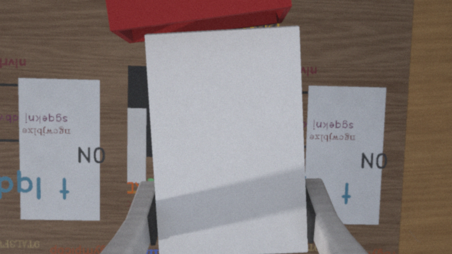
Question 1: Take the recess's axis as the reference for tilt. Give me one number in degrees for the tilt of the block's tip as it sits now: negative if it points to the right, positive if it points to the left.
-4°

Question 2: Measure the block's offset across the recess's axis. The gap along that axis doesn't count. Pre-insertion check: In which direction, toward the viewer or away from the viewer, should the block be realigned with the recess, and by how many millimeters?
Toward the viewer, 5 mm

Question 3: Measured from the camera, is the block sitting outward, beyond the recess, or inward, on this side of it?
Outward

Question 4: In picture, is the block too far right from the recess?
Yes
